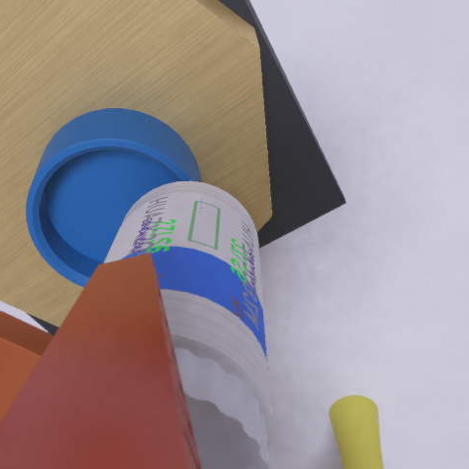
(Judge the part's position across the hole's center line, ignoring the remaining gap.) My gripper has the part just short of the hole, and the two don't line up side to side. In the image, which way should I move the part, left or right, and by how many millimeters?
Left, 26 mm
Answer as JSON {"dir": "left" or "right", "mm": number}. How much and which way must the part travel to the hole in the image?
{"dir": "left", "mm": 26}
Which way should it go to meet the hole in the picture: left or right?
Left
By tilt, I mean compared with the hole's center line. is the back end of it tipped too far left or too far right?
left
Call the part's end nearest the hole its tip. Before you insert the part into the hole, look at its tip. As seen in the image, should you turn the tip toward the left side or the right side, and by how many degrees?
The left side, 5.7 degrees
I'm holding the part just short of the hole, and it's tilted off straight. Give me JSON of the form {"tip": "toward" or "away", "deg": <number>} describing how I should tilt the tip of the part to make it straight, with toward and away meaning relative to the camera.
{"tip": "toward", "deg": 11.0}
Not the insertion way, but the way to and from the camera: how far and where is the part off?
3 mm too far from the camera
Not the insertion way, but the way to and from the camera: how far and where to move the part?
3 mm closer to the camera
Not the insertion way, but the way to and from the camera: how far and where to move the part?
3 mm closer to the camera
